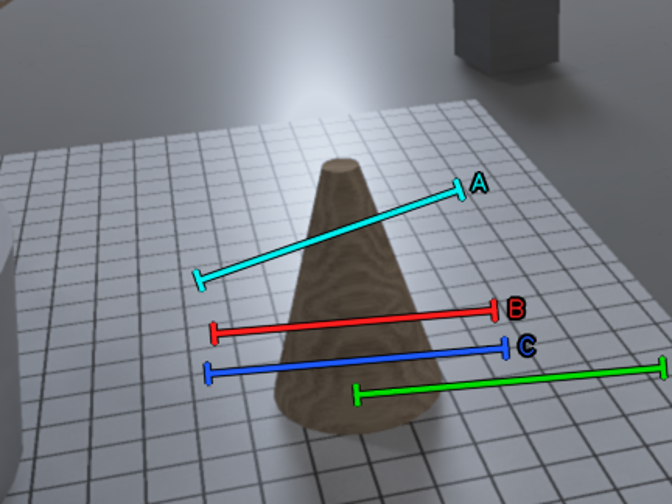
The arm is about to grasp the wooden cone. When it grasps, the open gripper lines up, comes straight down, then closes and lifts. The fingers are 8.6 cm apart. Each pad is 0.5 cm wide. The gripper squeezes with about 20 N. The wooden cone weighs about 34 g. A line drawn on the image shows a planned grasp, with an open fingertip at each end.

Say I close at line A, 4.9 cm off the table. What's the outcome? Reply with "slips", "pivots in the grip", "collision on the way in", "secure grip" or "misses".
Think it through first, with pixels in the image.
Open fingertips: (199, 280) and (459, 189)
Way in: clear.
The fingers overlap it by 2.1 cm from their tips.
Width at the pads: 2.1 cm
Once gripped, the pads press on it about 15° from head-on.
Weight: about 34 g
Center of mass: (353, 321), 0.4 cm horizontally from the middle of where it's gripped
The pads can hold that.
Answer: secure grip
